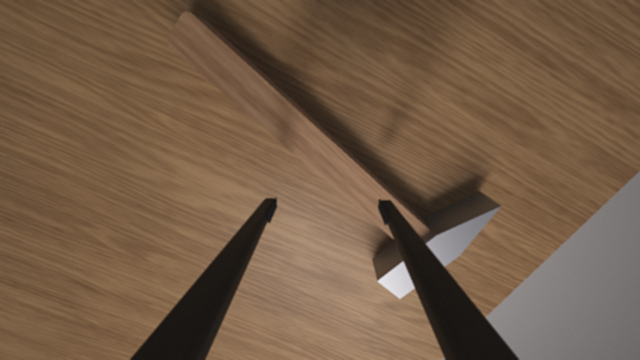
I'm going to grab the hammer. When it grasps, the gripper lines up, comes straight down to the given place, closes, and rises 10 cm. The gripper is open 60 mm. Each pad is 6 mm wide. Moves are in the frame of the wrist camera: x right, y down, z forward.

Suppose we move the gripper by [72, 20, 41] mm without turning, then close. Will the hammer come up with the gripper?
No.
